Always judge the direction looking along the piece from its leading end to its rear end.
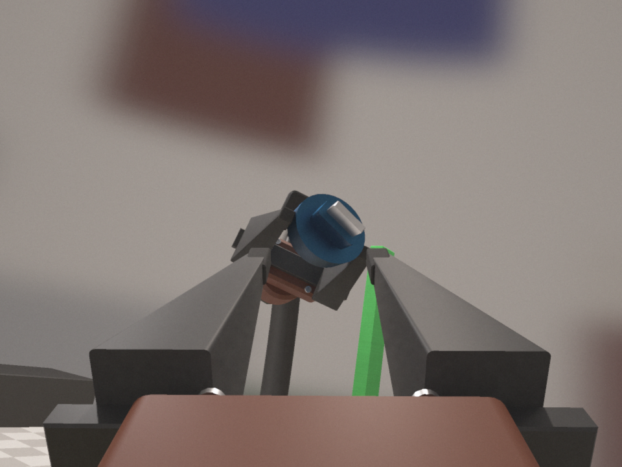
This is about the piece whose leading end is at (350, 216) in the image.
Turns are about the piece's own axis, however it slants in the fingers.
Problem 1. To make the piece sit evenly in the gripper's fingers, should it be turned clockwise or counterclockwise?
counterclockwise
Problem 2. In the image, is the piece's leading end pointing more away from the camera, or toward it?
toward
